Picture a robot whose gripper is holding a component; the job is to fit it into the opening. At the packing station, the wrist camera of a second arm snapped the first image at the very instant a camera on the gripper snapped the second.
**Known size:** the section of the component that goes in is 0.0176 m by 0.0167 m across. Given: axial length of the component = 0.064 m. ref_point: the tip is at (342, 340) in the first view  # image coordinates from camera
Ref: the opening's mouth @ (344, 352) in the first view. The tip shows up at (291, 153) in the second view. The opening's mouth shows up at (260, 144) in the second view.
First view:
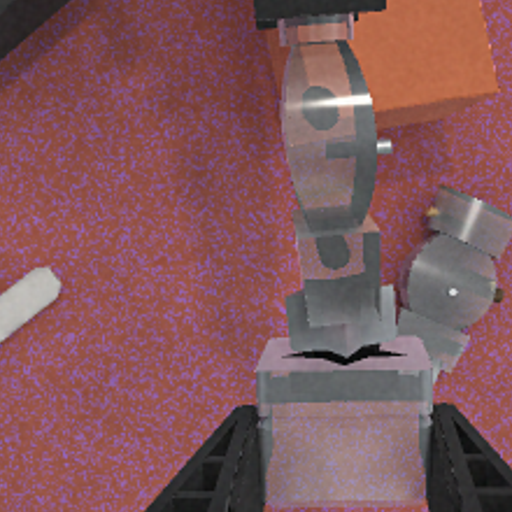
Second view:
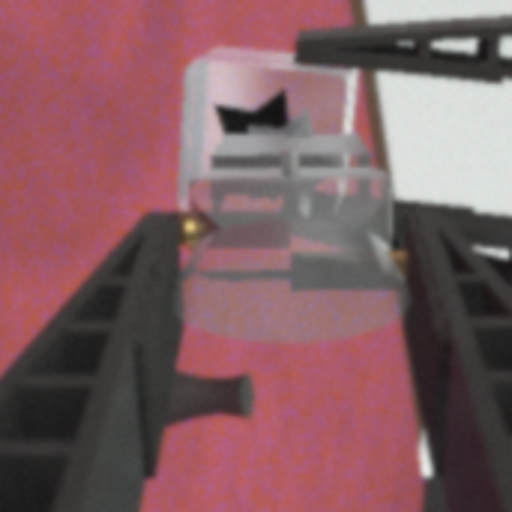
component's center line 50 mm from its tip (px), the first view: (316, 38)
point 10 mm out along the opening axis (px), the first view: (343, 295)
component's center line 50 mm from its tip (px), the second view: (290, 258)
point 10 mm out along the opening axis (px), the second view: (251, 156)
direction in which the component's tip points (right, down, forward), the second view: [-0.04, -0.45, 0.89]
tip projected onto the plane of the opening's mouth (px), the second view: (293, 149)
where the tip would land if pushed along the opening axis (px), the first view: (342, 359)

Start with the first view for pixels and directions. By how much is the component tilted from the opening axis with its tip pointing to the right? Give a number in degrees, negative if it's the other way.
4

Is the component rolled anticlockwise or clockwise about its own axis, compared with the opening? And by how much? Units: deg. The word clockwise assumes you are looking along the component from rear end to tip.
anticlockwise, 5 degrees

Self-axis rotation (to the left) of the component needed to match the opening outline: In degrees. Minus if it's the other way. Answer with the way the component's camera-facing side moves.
5

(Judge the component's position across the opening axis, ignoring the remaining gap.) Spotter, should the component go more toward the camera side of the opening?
No

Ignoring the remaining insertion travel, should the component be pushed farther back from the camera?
Yes.

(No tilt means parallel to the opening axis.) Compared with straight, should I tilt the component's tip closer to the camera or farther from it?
Closer to the camera.

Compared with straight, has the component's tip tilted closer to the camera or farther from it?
Farther from the camera.

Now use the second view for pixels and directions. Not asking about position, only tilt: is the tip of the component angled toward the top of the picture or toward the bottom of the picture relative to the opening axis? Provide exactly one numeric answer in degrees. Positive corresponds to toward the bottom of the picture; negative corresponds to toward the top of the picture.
-5

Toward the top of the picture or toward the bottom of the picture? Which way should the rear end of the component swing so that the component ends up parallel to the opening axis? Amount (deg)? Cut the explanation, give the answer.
up, 5 degrees
